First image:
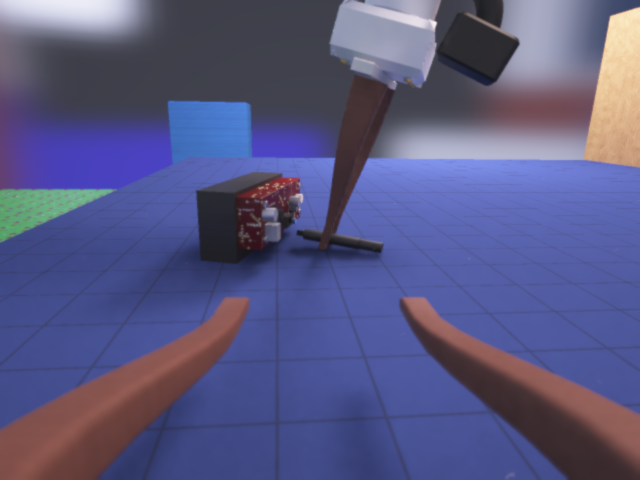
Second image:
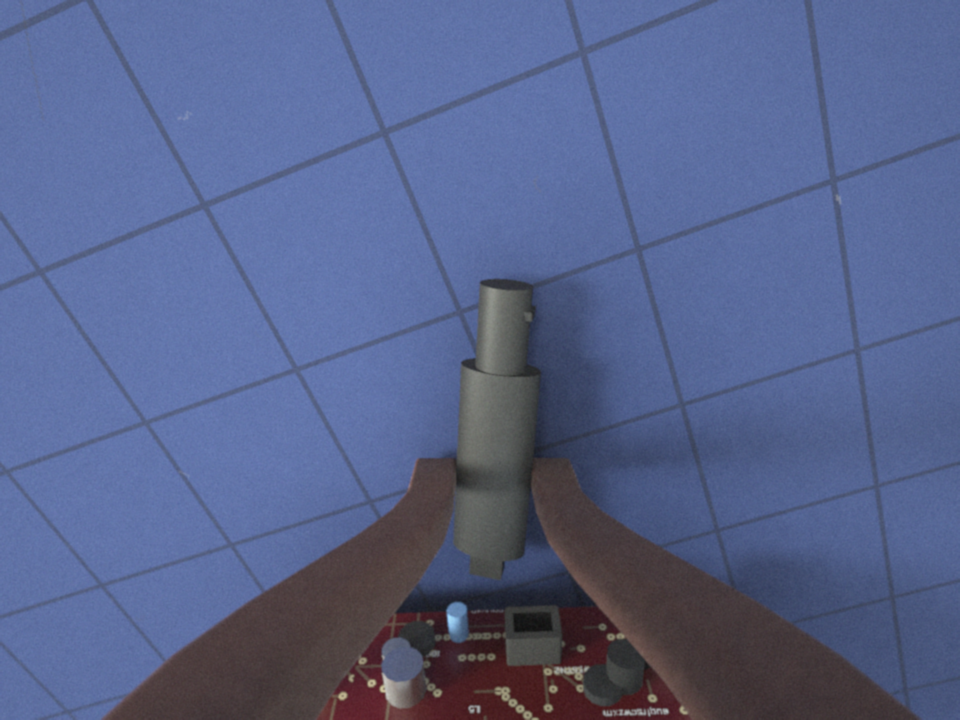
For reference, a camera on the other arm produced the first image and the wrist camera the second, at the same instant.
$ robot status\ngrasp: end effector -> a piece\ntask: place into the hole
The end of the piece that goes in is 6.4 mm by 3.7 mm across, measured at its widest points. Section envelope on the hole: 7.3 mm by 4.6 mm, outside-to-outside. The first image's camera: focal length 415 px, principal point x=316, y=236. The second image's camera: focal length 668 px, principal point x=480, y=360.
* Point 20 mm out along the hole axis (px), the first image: x=319, y=222
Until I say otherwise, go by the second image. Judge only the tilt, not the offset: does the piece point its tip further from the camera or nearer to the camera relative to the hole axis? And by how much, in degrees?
Nearer, 5 degrees
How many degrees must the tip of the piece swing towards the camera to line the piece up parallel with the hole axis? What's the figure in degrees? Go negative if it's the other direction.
-5
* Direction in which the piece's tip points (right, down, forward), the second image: [-0.05, 0.93, 0.37]
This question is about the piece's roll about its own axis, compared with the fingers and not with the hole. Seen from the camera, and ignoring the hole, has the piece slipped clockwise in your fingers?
Yes
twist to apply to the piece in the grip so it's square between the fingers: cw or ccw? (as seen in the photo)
ccw
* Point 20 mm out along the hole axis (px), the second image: x=531, y=538
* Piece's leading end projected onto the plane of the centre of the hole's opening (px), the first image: x=293, y=232
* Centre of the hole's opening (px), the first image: x=290, y=220
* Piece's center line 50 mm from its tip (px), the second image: x=502, y=334
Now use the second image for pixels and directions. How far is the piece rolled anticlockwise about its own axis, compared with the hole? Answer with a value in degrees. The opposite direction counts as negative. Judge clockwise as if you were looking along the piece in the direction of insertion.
-14
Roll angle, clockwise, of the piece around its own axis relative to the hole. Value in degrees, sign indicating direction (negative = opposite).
14
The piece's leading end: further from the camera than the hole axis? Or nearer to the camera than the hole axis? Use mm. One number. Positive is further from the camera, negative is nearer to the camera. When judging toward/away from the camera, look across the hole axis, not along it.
10.0
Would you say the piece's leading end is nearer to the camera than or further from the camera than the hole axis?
Further
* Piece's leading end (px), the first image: x=298, y=232
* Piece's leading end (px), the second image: x=487, y=571
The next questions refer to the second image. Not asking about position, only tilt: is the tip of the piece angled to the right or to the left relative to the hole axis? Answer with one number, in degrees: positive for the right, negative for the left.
-6
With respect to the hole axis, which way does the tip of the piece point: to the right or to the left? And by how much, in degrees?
Left, 6 degrees
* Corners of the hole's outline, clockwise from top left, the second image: x=512, y=613, x=550, y=611, x=553, y=631, x=513, y=632
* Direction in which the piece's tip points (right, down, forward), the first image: [-0.94, -0.18, 0.28]
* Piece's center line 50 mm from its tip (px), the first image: x=368, y=245
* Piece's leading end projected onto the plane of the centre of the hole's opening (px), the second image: x=487, y=583
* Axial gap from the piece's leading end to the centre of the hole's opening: 3.2 mm
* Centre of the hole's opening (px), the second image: x=532, y=622
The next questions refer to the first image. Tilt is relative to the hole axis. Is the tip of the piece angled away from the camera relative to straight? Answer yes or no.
yes
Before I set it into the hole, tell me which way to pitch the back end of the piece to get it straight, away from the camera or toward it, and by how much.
Away from the camera by 4°
